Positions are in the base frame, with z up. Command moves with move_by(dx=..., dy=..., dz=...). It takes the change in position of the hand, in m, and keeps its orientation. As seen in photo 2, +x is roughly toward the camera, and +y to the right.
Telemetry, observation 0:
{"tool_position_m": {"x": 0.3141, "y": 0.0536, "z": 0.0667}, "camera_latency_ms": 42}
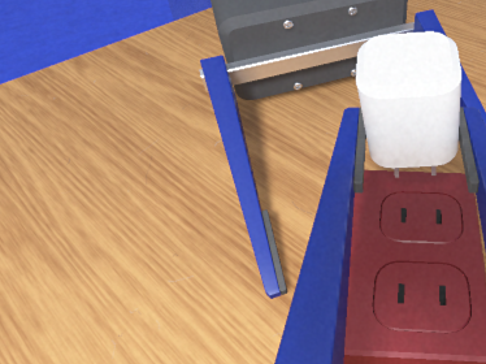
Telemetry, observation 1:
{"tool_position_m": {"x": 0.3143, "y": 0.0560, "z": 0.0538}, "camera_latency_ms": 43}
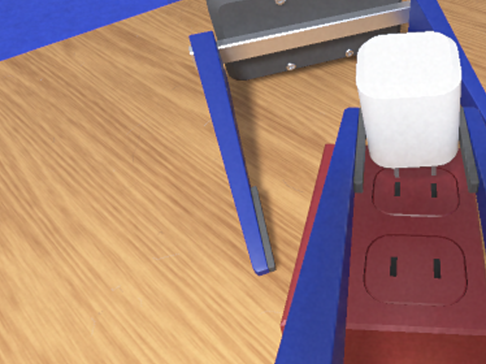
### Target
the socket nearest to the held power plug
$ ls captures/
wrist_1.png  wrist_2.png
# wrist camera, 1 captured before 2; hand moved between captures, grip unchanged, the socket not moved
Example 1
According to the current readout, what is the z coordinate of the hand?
0.0538
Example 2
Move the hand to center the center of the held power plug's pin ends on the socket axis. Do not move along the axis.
move_by(dx=0.0053, dy=0.0004, dz=0.0000)
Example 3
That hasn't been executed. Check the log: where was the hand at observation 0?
{"x": 0.3141, "y": 0.0536, "z": 0.0667}
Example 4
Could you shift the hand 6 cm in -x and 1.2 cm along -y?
move_by(dx=-0.0600, dy=-0.0120, dz=0.0000)
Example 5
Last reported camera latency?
43 ms
